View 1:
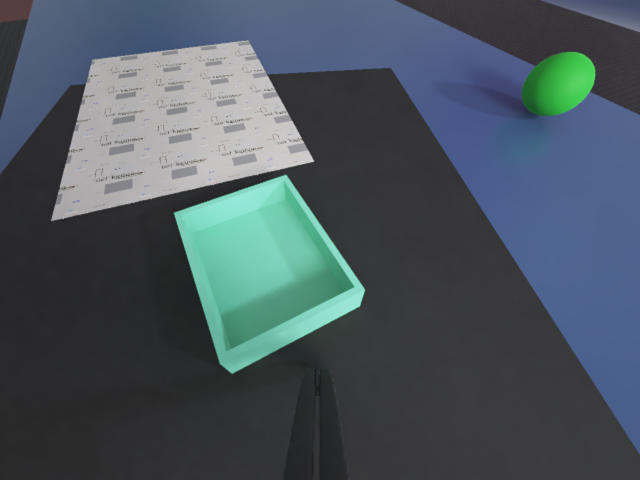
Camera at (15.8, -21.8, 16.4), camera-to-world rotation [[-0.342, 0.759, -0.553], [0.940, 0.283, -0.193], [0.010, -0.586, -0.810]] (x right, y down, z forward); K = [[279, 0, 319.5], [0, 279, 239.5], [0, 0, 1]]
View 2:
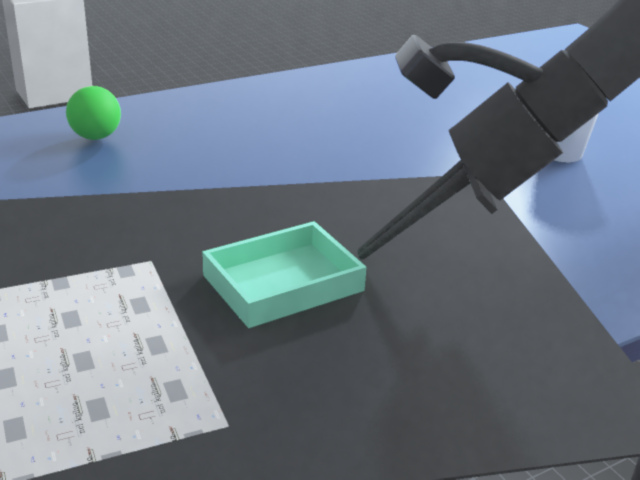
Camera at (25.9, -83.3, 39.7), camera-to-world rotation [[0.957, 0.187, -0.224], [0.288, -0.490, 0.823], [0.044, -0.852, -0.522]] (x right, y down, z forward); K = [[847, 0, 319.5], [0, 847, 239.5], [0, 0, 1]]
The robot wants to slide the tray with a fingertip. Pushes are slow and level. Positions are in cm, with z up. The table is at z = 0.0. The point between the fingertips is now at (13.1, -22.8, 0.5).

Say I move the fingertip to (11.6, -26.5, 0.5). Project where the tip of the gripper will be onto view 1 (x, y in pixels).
(266, 322)

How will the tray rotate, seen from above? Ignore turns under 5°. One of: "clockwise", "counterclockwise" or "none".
clockwise

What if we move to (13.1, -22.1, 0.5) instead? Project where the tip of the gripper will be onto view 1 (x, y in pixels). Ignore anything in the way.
(331, 377)

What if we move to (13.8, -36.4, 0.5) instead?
(102, 299)

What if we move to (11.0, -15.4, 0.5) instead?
(467, 384)

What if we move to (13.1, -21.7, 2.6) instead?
(339, 371)

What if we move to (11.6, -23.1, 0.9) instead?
(321, 339)

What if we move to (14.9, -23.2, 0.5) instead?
(295, 407)
